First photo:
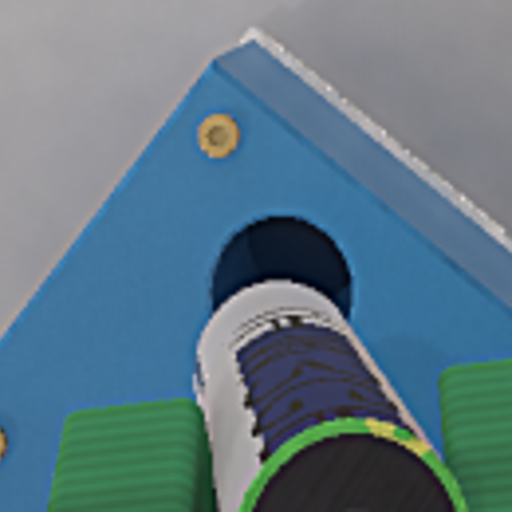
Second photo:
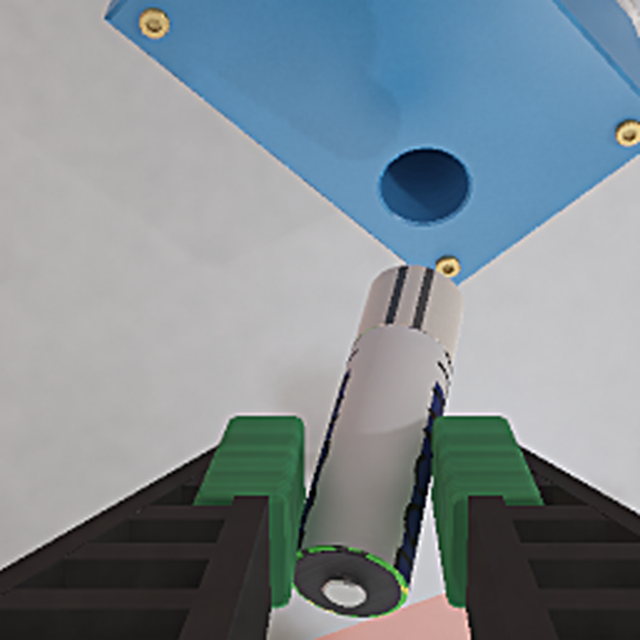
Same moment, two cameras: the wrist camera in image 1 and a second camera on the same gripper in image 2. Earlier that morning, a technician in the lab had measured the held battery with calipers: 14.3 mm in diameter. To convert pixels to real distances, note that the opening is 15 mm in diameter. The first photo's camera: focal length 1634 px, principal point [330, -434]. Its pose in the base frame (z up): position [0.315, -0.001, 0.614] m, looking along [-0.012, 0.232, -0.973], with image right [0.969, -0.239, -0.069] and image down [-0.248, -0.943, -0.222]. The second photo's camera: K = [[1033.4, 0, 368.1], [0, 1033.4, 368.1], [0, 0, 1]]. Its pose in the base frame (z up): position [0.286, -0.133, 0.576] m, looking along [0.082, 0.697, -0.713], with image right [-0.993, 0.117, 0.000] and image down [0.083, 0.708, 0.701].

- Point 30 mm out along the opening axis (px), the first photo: [247, 365]
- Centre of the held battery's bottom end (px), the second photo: [416, 301]
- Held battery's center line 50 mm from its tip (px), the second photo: [346, 585]
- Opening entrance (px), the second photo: [424, 188]
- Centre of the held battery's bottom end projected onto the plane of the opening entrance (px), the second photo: [410, 185]
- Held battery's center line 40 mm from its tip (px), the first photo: [332, 504]
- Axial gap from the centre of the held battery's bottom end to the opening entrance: 30 mm
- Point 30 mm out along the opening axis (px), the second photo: [432, 305]
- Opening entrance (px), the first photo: [281, 292]
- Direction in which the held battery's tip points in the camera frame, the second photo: [0.19, -0.70, 0.69]
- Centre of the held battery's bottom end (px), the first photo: [276, 368]
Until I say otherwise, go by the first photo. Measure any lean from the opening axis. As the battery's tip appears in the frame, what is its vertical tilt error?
Tip tilted down
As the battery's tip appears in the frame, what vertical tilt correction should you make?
Tip tilted up
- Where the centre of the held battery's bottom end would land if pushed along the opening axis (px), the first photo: [304, 296]
